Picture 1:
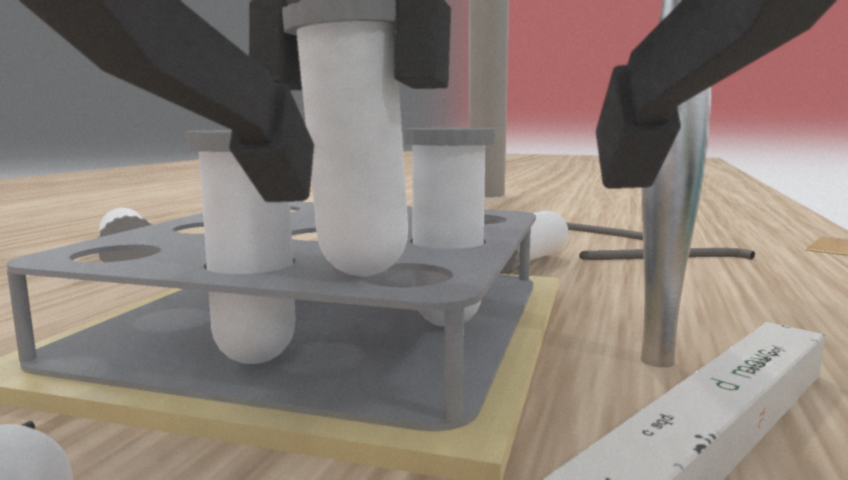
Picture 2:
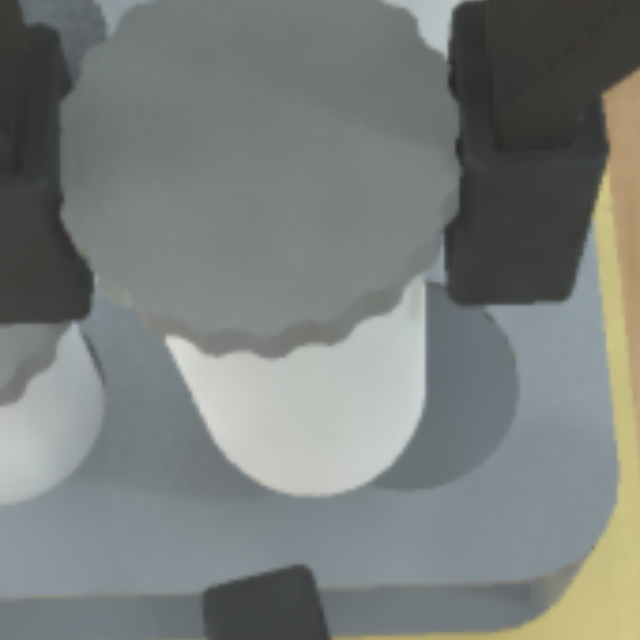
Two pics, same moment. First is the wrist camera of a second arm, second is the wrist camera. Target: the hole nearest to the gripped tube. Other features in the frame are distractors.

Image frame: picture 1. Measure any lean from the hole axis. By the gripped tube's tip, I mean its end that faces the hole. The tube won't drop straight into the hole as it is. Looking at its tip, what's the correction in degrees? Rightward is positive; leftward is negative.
-3.5°
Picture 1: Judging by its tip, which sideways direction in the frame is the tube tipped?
Right
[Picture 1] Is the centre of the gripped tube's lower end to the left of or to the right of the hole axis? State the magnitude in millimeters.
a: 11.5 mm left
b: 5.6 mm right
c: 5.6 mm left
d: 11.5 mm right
a
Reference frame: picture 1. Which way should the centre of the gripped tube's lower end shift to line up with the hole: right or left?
Right
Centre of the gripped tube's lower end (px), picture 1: (366, 274)
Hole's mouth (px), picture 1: (405, 274)
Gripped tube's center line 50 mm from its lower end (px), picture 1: (351, 100)
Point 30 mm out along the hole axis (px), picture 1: (404, 172)
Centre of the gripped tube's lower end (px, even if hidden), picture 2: (319, 415)
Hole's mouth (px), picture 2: (404, 381)
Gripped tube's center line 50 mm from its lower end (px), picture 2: (282, 260)
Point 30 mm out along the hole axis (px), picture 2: (415, 287)
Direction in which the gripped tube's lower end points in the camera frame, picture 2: [0.15, 0.29, 0.95]
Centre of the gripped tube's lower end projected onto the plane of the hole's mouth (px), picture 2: (319, 416)
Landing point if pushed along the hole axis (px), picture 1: (366, 275)
